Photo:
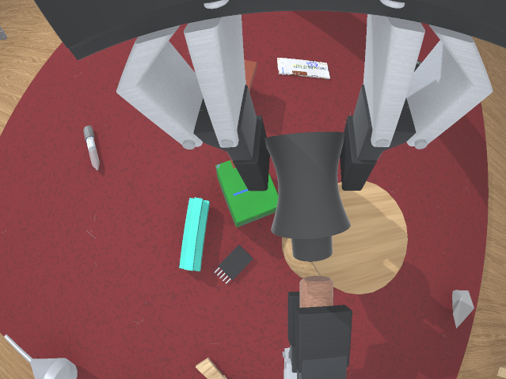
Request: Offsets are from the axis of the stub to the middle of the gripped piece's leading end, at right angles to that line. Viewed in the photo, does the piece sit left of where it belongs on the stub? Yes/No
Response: Yes

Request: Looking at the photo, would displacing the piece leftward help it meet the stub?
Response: No

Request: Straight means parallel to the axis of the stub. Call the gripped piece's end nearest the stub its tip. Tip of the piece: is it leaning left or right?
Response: Right.

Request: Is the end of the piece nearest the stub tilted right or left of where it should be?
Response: right

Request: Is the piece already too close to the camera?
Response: No

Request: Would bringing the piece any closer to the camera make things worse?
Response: No

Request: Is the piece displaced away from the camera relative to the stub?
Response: Yes

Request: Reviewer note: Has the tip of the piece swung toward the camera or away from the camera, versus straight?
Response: The tip has swung 17° away from the camera.
